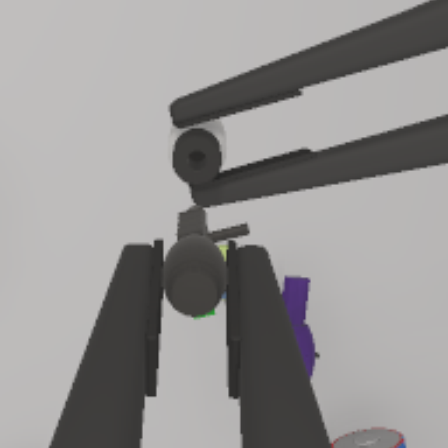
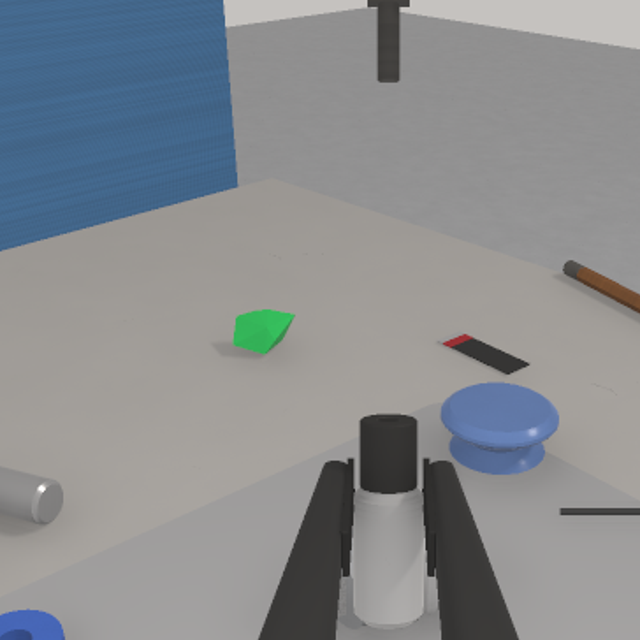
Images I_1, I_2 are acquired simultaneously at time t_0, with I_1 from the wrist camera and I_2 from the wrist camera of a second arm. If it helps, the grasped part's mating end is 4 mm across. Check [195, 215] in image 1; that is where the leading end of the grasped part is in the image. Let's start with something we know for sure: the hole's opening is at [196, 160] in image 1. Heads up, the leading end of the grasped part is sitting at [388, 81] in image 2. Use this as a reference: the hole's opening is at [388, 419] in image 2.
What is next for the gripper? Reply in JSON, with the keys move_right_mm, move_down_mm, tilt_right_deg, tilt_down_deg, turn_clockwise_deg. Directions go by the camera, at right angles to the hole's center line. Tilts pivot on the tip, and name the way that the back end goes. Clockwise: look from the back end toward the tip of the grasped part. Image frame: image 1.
{"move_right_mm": 0.0, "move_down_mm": 0.0, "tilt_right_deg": 0, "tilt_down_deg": 0, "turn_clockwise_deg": 0}
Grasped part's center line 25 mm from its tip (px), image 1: [195, 246]
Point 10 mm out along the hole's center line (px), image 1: [196, 168]
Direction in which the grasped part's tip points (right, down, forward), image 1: [0.03, -0.28, 0.96]
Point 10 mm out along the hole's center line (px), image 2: [388, 369]
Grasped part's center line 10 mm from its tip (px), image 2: [388, 21]
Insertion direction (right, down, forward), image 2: [0.00, 0.96, 0.27]
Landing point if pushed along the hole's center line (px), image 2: [388, 419]
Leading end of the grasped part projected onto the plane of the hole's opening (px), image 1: [196, 160]
